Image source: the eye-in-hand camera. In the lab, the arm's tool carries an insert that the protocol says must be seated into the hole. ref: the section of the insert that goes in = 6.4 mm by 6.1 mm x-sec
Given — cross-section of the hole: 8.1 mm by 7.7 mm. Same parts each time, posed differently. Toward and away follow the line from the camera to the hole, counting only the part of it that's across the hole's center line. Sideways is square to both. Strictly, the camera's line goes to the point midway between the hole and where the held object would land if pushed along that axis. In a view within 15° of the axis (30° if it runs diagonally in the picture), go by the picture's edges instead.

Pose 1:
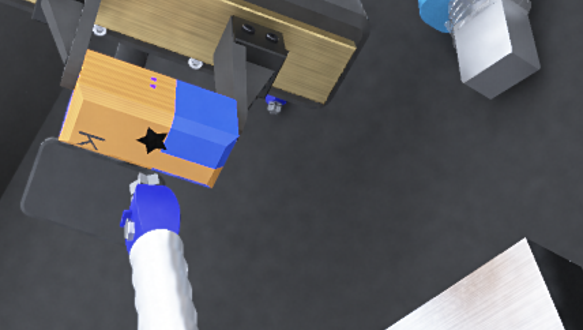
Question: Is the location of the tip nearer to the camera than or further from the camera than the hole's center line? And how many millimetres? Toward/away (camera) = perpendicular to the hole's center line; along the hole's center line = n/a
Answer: 4.3 mm nearer
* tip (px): [145, 182]
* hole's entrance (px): [153, 140]
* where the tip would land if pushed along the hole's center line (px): [151, 125]

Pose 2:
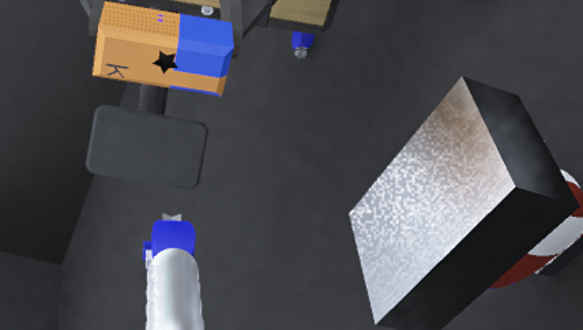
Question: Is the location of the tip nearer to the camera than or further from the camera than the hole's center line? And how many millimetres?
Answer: 2.3 mm further
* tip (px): [171, 223]
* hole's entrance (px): [165, 62]
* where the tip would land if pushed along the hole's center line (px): [178, 69]

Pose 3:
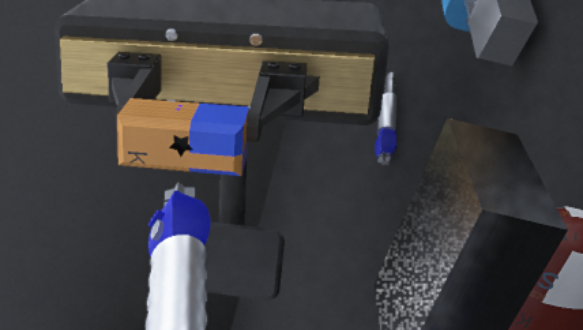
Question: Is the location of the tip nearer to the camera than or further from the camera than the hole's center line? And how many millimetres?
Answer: 22.0 mm nearer
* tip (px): [180, 192]
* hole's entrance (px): [181, 145]
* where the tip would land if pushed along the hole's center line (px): [223, 91]

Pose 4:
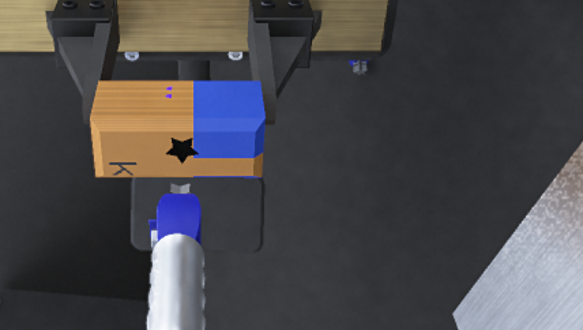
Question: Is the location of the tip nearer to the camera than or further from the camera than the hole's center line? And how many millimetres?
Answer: 0.0 mm
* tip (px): [180, 192]
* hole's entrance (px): [182, 149]
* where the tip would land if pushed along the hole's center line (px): [182, 149]

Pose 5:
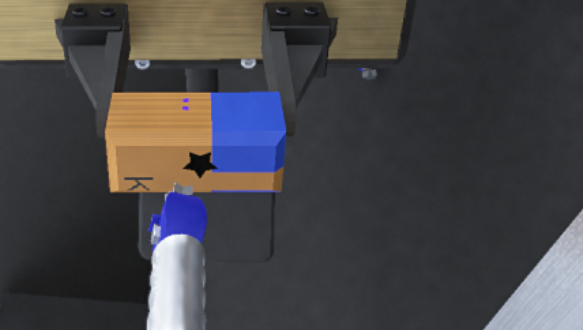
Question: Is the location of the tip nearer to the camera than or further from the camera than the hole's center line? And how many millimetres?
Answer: 0.3 mm further
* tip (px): [180, 192]
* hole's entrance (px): [200, 164]
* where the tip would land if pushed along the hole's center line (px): [181, 164]

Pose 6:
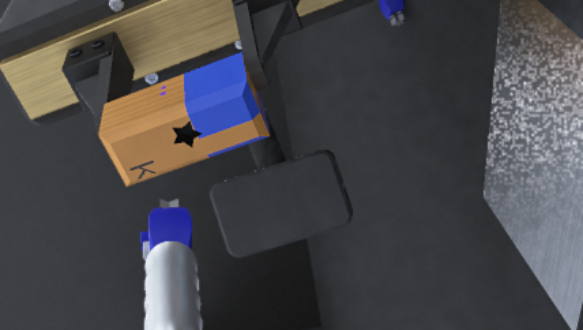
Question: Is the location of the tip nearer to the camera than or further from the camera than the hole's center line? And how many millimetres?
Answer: 1.5 mm further
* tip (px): [169, 209]
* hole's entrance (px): [186, 134]
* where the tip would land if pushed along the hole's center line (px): [170, 139]

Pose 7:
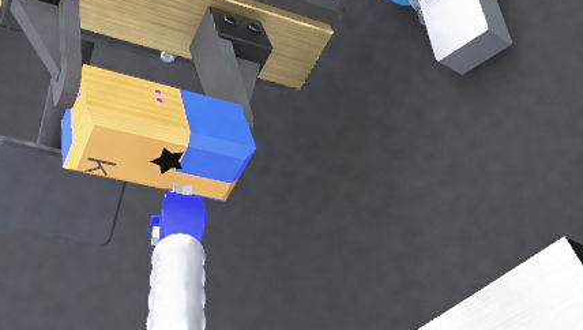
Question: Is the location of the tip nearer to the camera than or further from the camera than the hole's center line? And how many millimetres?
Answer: 1.9 mm further
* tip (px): [180, 192]
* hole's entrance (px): [168, 161]
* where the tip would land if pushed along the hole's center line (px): [175, 166]

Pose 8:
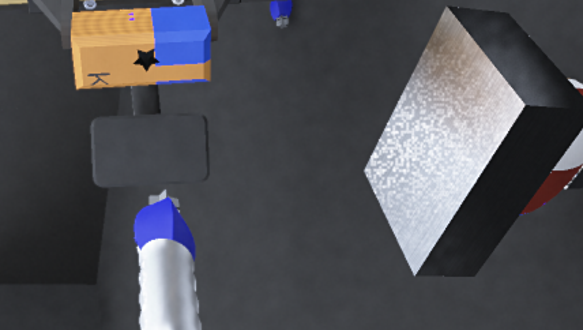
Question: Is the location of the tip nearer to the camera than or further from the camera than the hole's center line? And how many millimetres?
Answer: 0.0 mm
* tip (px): [162, 201]
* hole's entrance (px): [146, 59]
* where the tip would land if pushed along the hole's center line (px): [146, 59]
